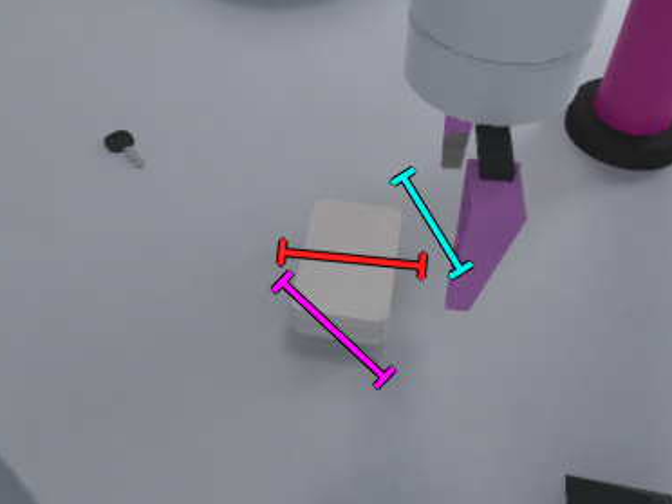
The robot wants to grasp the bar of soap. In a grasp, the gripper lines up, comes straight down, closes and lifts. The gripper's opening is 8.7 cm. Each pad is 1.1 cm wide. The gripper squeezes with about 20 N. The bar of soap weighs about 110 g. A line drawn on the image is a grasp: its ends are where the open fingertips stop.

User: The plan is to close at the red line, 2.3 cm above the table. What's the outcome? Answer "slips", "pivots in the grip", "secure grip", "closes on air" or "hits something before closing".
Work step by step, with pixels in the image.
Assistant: Open fingertips: (282, 252) and (422, 266)
Way in: clear.
The fingers overlap it by 0.3 cm from their tips.
Width at the pads: 5.7 cm
Once gripped, the pads press on it head-on.
Weight: about 110 g
Center of mass: (348, 268), 0.0 cm horizontally from the middle of where it's gripped
The pads can hold that.
Answer: secure grip
